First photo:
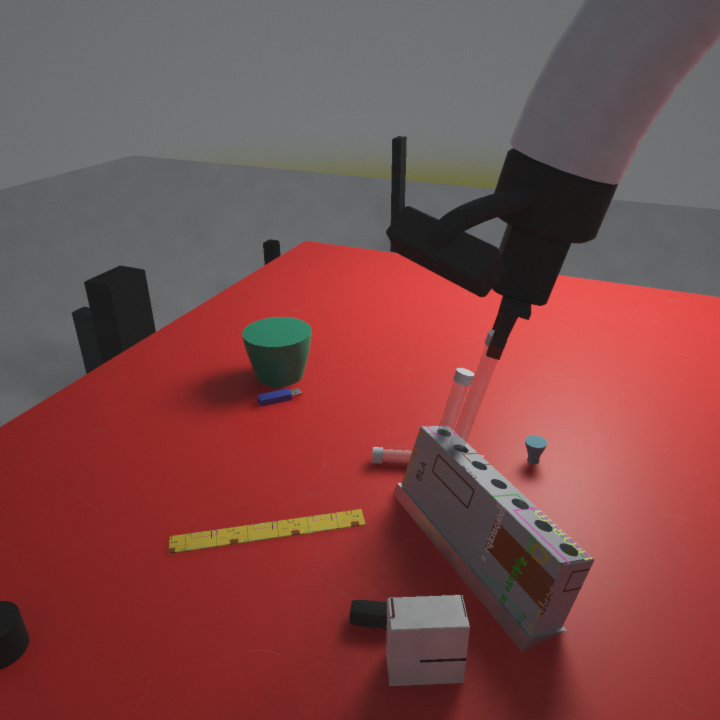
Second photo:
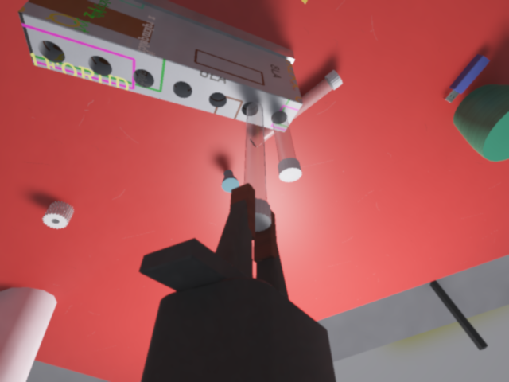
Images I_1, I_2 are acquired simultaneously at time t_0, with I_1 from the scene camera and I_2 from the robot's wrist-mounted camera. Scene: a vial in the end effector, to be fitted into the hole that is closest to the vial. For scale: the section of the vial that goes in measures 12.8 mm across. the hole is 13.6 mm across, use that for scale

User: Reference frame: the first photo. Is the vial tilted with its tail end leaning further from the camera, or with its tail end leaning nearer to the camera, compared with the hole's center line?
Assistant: Nearer
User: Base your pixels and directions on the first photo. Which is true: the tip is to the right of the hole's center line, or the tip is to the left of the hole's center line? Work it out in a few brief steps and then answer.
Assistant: Tip at (457, 444), hole at (461, 448)
Gap along the axis ≈ 2.6 mm
Pushed straight in, it lands at (456, 446)
Its miss has a component of 5.0 px to the left
Scale that way ≈ 1.2 px/mm
Offset = 5.0 / 1.2 = 4.2 mm
So: Left
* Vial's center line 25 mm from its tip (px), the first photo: (466, 420)
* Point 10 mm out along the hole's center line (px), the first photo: (464, 438)
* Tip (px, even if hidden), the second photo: (254, 109)
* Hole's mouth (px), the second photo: (249, 109)
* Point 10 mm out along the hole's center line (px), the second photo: (250, 117)
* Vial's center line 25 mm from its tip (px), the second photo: (254, 127)
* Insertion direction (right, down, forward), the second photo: [-0.08, -0.83, 0.55]
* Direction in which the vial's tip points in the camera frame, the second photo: [0.00, -0.74, 0.67]
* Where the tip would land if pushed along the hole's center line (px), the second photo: (254, 107)
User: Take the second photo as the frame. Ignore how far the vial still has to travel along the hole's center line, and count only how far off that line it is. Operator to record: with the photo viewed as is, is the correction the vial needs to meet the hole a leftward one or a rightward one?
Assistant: Leftward
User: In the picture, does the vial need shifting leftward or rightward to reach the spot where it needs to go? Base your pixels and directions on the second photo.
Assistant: It needs shifting leftward.
